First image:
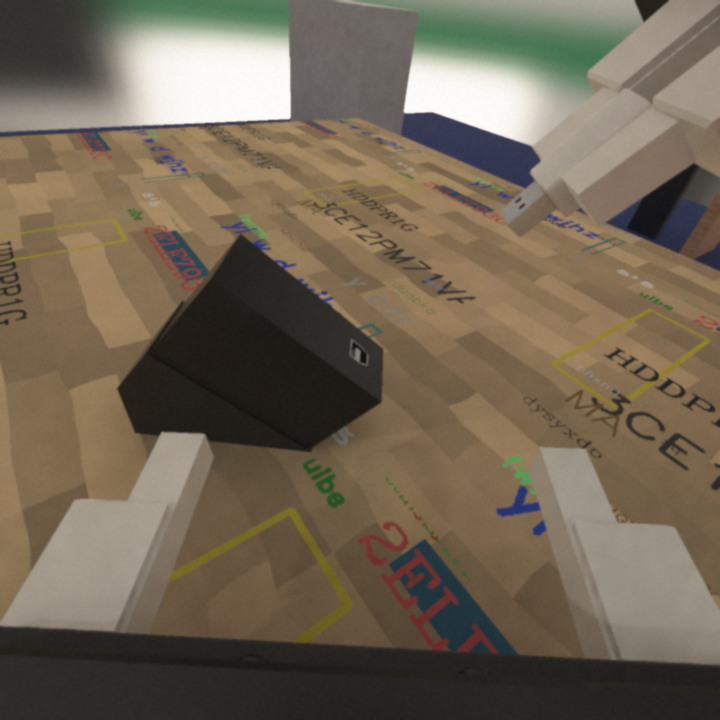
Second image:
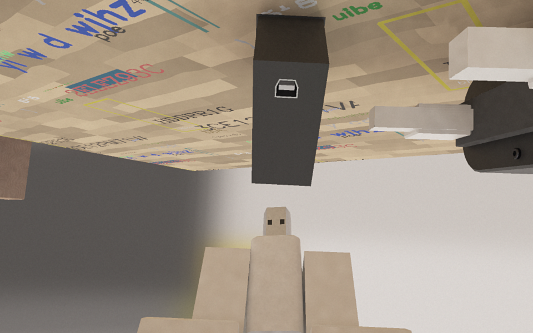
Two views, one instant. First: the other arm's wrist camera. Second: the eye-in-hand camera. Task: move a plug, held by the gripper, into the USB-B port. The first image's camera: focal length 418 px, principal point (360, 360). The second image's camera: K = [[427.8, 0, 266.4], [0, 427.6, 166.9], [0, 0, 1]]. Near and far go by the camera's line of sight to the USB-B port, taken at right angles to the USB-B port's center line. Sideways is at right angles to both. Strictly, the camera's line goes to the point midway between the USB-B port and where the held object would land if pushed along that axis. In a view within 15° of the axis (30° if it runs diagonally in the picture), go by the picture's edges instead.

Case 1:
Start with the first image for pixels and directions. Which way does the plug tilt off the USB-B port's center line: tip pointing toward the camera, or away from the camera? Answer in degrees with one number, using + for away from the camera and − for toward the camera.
1
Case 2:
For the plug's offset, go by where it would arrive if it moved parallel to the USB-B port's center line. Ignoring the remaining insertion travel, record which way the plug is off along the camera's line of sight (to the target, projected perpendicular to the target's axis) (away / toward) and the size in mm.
Away, 1 mm
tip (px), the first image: (510, 225)
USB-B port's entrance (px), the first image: (359, 353)
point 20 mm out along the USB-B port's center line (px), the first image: (399, 323)
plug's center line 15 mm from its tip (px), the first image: (557, 186)
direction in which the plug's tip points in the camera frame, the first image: [-0.66, 0.53, 0.53]
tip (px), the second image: (277, 214)
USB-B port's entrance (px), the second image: (286, 88)
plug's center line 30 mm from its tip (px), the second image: (276, 308)
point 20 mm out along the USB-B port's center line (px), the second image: (286, 118)
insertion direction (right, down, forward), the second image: [0.04, -0.69, 0.73]
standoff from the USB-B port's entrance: 65 mm
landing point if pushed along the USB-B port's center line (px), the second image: (280, 92)
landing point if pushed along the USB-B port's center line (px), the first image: (355, 346)
